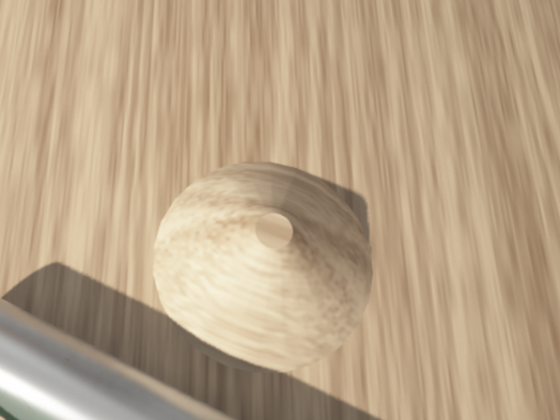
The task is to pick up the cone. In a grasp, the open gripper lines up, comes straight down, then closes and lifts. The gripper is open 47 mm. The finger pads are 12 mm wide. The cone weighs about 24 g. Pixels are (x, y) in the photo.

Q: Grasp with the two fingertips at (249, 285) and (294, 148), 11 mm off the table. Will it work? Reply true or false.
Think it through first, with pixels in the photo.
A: Way in: a finger hits the cone at (255, 280).
Answer: false
